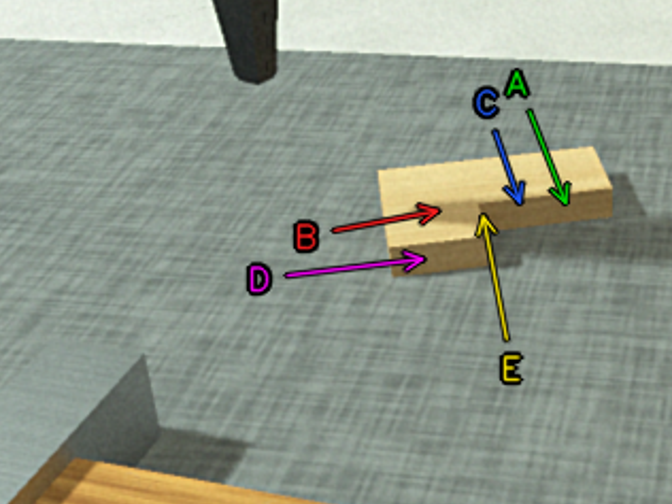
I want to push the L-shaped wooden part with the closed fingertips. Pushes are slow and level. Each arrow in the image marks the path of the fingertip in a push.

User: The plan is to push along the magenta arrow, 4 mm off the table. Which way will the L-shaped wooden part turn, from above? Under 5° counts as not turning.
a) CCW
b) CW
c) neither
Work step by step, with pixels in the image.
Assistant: The push goes from (287, 275) to (422, 259).
In the image, it goes mostly right.
The center of mass is at (481, 202).
The push's line passes below the center of mass.
Pushing right, below the center of mass, turns it counterclockwise.
Answer: a
